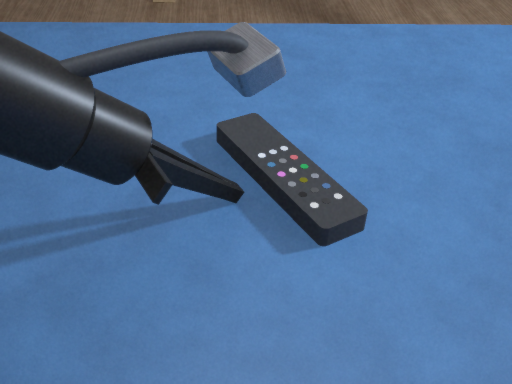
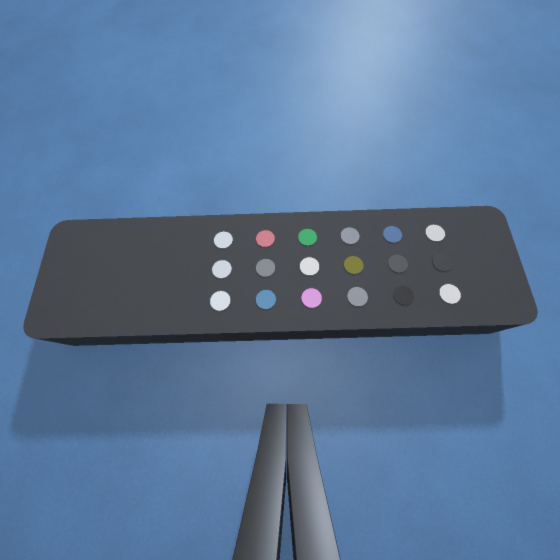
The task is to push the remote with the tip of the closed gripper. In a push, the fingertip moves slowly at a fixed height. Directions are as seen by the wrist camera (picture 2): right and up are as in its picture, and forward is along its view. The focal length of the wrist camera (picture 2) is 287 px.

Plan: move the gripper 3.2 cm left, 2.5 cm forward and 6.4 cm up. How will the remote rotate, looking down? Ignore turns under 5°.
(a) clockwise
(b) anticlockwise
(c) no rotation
a

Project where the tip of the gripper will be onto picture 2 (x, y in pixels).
(210, 240)

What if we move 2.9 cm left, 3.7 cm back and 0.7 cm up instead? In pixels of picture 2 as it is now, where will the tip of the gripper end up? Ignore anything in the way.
(157, 461)
